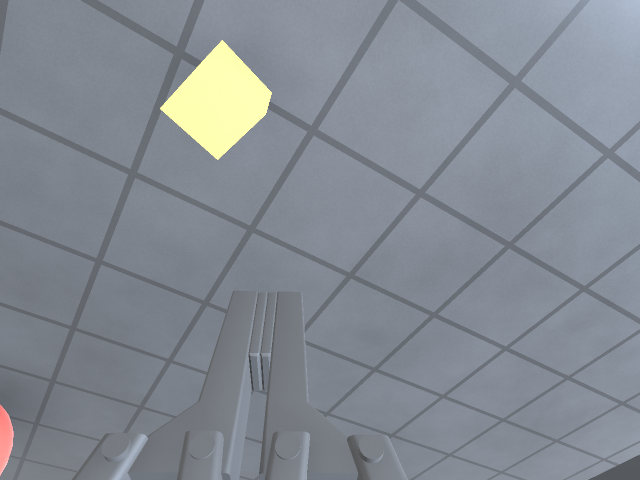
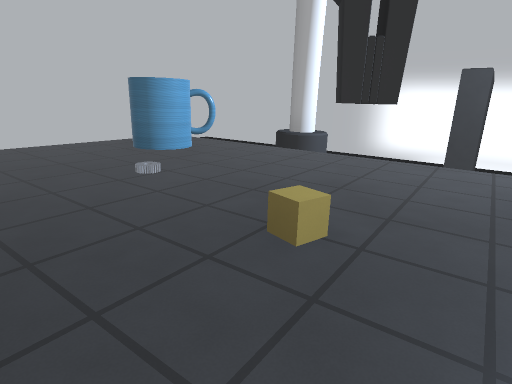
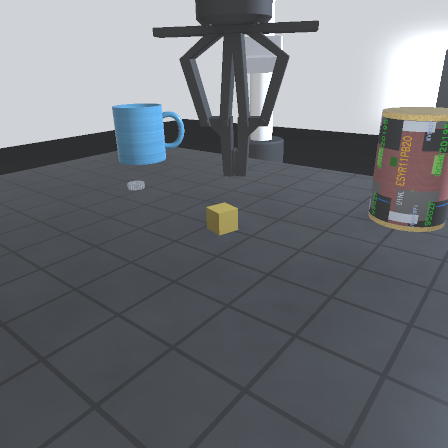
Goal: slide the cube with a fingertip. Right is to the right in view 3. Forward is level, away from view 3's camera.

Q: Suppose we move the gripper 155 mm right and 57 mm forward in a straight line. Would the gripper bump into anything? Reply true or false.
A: true
